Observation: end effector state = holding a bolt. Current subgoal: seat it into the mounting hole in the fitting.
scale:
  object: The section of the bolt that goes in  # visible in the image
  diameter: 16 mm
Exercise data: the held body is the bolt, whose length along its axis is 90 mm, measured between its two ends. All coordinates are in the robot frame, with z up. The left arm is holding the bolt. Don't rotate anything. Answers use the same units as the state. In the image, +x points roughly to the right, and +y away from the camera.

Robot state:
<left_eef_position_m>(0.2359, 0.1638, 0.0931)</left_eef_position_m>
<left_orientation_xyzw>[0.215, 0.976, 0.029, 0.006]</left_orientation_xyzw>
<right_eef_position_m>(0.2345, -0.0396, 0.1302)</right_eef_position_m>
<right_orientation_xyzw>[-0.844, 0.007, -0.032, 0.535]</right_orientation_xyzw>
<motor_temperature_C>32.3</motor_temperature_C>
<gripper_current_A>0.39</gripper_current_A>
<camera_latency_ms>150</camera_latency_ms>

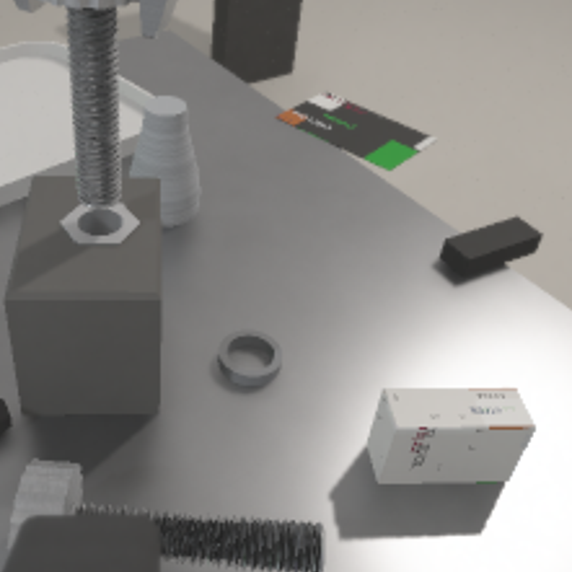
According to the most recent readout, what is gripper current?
0.39 A
